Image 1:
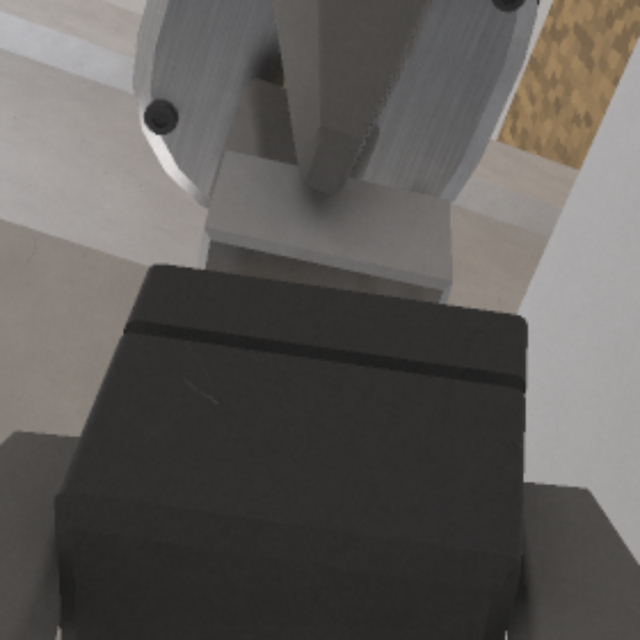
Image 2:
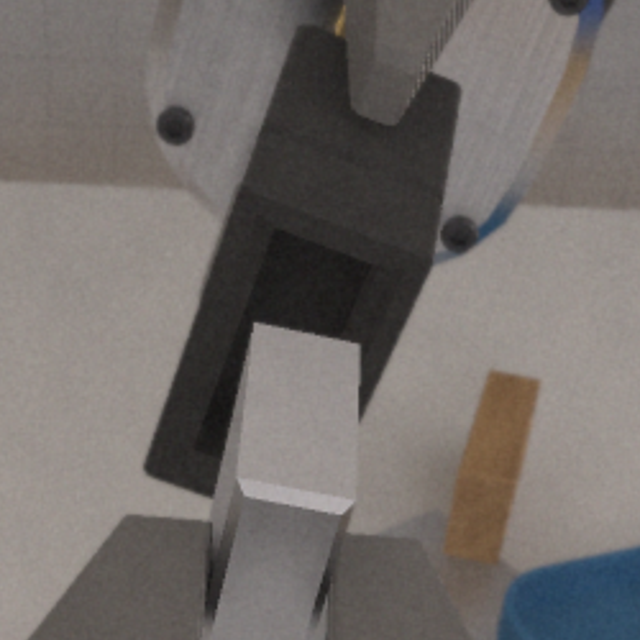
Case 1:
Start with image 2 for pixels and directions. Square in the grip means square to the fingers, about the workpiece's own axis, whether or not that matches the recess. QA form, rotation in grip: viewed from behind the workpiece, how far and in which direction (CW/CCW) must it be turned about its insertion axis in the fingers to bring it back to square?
8° CCW
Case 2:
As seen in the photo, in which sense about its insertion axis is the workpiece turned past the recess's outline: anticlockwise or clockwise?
anticlockwise
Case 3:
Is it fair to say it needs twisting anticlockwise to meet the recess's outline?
No
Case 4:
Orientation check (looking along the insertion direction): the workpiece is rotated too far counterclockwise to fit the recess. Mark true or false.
True
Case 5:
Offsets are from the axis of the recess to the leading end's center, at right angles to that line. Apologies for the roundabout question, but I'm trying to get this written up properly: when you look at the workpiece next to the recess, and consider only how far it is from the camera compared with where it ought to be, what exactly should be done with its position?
Move it farther from the camera
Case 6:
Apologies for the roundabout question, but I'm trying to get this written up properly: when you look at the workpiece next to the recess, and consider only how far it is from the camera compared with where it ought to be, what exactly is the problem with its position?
It's too close to the camera
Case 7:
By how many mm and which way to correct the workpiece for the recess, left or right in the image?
1.6 mm left
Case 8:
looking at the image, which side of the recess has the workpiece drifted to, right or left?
right
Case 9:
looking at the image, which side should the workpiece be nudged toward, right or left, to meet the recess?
left
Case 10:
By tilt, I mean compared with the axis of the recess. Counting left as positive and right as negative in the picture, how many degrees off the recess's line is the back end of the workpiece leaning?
-6°
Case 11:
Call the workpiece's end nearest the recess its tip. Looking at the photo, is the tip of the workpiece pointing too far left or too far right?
It's pointing too far left.
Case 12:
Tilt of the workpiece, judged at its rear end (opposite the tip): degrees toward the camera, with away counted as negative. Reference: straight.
3°
